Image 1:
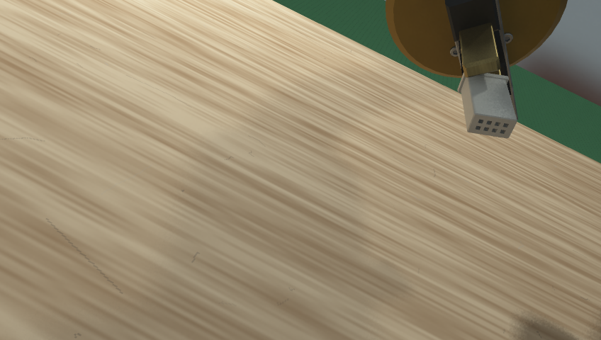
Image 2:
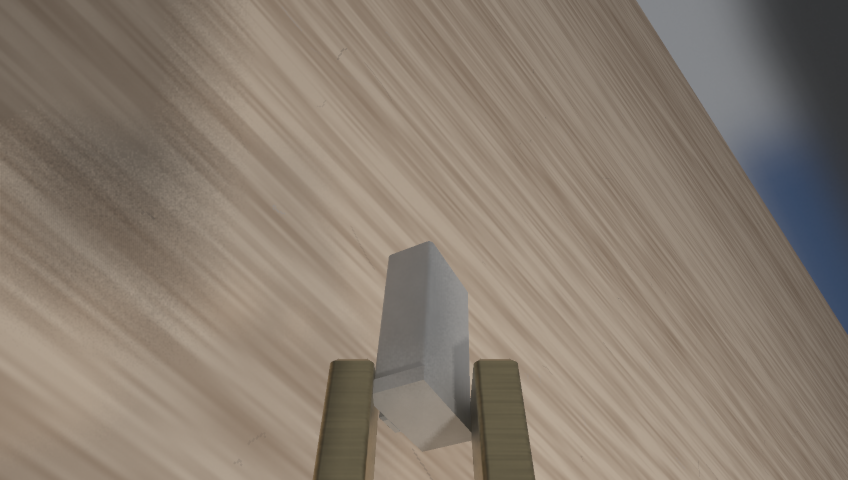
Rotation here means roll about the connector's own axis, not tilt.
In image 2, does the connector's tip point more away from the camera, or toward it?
away
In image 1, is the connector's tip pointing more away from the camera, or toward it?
toward
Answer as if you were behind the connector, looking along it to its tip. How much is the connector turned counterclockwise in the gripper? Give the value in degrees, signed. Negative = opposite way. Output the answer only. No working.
+28
